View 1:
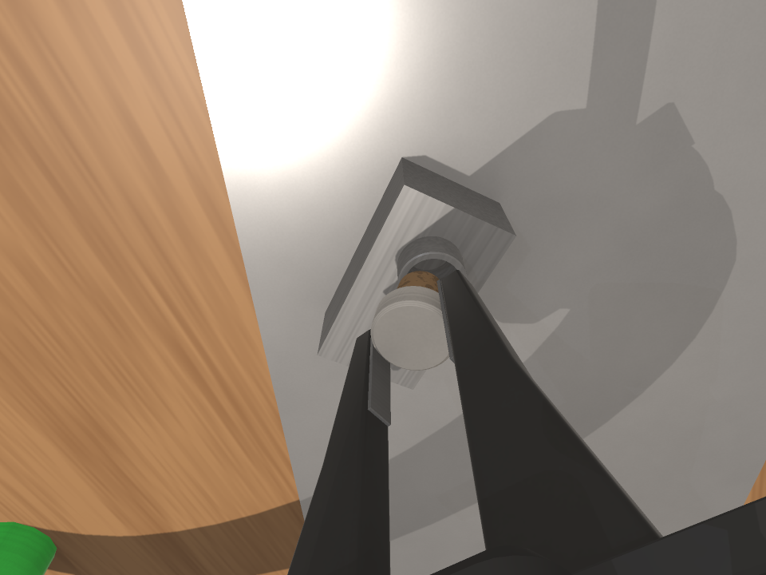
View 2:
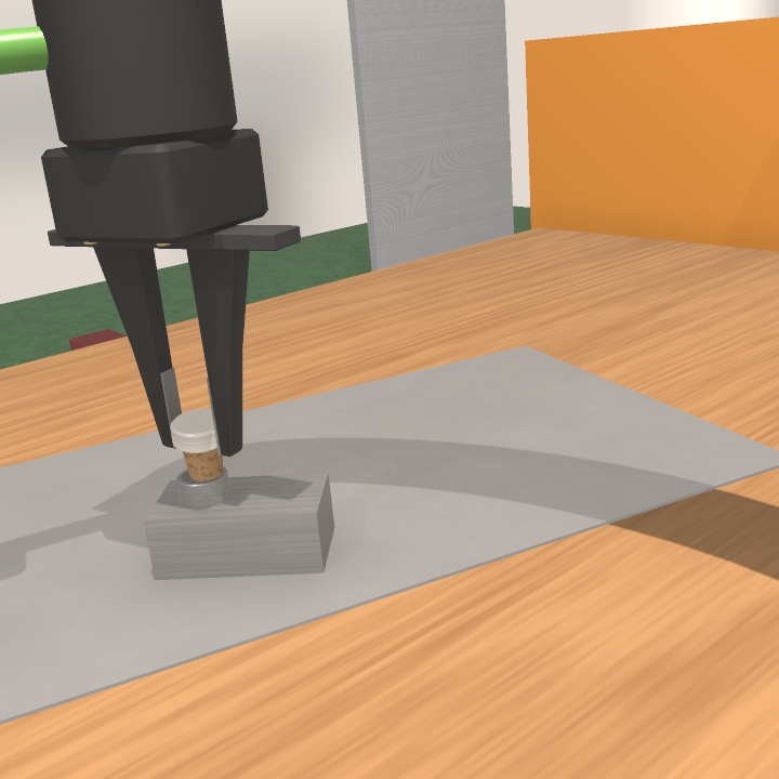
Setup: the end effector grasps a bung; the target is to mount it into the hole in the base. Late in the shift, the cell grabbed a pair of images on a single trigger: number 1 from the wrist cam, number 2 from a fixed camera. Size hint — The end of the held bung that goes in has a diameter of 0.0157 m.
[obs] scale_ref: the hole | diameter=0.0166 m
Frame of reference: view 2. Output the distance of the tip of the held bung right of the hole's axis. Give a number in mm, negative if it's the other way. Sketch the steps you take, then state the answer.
Tip at (206, 471), hole at (201, 474)
Gap along the axis ≈ 2.2 mm
Pushed straight in, it lands at (207, 476)
Its miss has a component of 4.7 px right
Scale that way ≈ 2.51 px/mm
Offset = 4.7 / 2.51 = 1.9 mm
Answer: +1.9
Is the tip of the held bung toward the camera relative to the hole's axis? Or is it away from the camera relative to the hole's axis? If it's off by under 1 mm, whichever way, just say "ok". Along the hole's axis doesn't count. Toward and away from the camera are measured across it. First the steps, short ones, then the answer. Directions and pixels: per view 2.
View 2: tip at (206, 471), hole at (201, 474)
View 1: tip at (420, 291), hole at (432, 283)
Let g be the gap along the axis, d the offset away from view 2's camera, and s the offset to the right in view 2
s ≈ 1.9 mm
In view 2 it looks 0.7 mm out along the axis: 0.92 g + 0.39 d = 0.7
In view 1 it looks -3.7 mm across the axis (right is positive): 0.95 d - 0.3 s = -3.7
Solving: g = 2.2 mm, d = -3.3 mm
Answer: Toward
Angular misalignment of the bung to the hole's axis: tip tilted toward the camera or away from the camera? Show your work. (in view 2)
Tip at (206, 471)
20 mm back along its center line: (199, 429)
If it were straight, that would be at (198, 426)
The difference has a component of 2.6 px toward the camera
At about 0.87 px/mm, that's 2.6 / 0.87 = 3.0 mm
Its rear end leans asin(3.0 / 20) = 9° that way, so its tip points away from the camera
Answer: Away
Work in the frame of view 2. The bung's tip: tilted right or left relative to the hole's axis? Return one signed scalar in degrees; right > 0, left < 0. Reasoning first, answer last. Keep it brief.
Tip at (206, 471)
20 mm back along its center line: (199, 429)
If it were straight, that would be at (198, 426)
The difference has a component of 0.2 px right
At about 2.57 px/mm, that's 0.2 / 2.57 = 0.1 mm
Its rear end leans asin(0.1 / 20) = 0° that way
Answer: 0
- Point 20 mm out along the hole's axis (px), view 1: (438, 322)
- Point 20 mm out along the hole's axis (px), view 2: (194, 429)
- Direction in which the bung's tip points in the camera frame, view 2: [0.04, 0.88, 0.47]
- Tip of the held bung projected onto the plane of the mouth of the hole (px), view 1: (420, 287)
